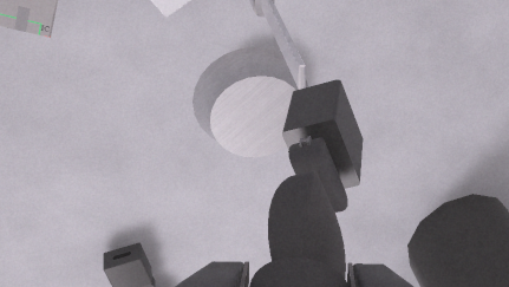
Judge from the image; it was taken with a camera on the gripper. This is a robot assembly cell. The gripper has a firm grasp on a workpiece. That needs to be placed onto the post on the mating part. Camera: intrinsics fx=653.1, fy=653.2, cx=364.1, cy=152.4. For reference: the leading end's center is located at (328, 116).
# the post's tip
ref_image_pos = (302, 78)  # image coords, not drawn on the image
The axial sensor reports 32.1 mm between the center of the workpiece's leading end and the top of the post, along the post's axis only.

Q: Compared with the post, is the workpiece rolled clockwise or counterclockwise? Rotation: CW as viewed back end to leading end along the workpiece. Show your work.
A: Across its leading end, its midline runs from (305, 122) to (352, 110)
Matched to the post, that would run from (303, 114) to (353, 118)
So it's rolled about 22° counterclockwise
Answer: counterclockwise
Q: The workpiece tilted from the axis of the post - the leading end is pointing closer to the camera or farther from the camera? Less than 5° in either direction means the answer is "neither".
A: farther
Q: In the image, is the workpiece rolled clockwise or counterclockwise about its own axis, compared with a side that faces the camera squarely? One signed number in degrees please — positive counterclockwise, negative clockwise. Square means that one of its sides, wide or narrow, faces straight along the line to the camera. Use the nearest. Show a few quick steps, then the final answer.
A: Across its leading end, its midline runs from (305, 122) to (352, 110)
Square to the camera, that would run from (303, 112) to (353, 120)
So it's rolled about 27° counterclockwise
Answer: 27
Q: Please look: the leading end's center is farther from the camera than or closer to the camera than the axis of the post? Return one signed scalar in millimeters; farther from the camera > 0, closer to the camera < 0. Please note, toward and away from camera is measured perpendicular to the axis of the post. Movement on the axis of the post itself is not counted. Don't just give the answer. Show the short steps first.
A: Leading end at (328, 116), post at (302, 78)
Gap along the axis ≈ 32.1 mm
Pushed straight on, it lands at (301, 62)
Its miss has a component of 14.7 px closer to the camera
Scale that way ≈ 2.83 px/mm
Offset = 14.7 / 2.83 = 5.2 mm
Answer: -5.2
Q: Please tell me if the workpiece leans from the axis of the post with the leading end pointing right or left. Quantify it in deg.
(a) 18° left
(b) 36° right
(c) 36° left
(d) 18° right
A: d
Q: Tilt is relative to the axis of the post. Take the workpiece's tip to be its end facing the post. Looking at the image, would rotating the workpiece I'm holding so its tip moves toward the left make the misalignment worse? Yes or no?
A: No
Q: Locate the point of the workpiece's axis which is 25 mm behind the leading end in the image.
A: (320, 171)
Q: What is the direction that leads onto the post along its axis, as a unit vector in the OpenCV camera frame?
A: [-0.30, -0.56, 0.77]
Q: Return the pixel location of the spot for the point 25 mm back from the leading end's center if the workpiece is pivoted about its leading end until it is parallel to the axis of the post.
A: (355, 170)
